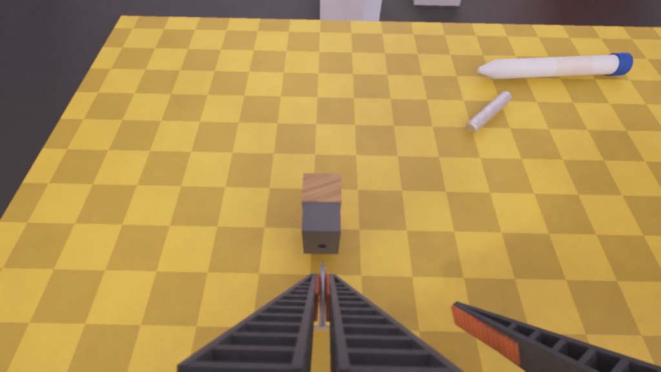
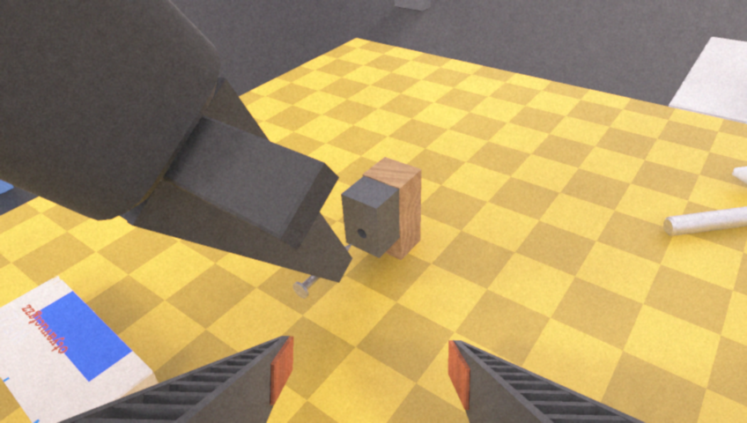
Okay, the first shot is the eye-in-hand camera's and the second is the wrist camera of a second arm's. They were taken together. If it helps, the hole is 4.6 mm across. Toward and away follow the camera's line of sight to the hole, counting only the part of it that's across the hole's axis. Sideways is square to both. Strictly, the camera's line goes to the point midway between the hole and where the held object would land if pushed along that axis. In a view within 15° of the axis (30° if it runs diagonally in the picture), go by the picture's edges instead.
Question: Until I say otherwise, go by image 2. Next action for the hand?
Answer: It's lined up and straight, so guide it straight in.
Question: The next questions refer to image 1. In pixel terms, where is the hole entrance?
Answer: x=322, y=246
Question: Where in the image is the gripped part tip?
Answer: x=323, y=261
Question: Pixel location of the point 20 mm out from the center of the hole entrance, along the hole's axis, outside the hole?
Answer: x=321, y=288
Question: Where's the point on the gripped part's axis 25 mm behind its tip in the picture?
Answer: x=322, y=317
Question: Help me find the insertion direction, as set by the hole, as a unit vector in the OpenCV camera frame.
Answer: [0.01, -0.83, 0.55]
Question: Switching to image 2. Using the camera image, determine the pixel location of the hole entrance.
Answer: x=361, y=233
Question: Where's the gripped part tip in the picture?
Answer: x=351, y=244
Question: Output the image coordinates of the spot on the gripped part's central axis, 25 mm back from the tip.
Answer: x=308, y=283
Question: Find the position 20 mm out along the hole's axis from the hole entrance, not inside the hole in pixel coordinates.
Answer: x=329, y=262
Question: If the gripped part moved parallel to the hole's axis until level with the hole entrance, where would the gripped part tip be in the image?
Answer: x=362, y=233
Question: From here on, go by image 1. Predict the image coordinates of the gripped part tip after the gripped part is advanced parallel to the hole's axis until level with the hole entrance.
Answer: x=323, y=246
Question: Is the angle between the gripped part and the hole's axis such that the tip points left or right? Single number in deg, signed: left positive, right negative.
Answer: 0
